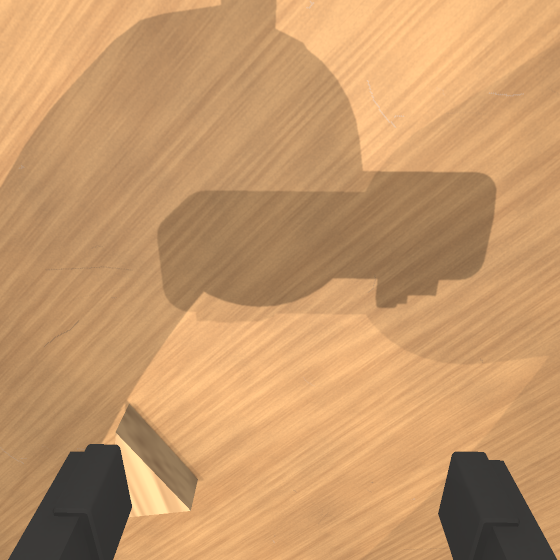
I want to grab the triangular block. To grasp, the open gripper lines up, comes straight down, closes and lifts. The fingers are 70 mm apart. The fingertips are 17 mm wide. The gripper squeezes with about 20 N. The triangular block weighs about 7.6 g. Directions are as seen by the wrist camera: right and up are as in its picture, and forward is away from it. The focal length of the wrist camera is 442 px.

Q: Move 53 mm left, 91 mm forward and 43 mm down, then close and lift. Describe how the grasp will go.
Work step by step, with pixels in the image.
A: Open fingertips: (76, 482) and (240, 486)
Their height above the table: 9 mm
Way in: clear.
The fingers overlap it by 7 mm from their tips.
Width at the pads: 32 mm
Once gripped, the pads press on it head-on.
Weight: about 7.6 g
Center of mass: (146, 473), 6 mm horizontally from the middle of where it's gripped
The pads can hold that.
Answer: It's held firmly, and lifts cleanly.

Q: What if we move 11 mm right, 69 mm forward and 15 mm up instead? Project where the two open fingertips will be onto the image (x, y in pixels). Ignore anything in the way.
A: (219, 356) and (405, 359)
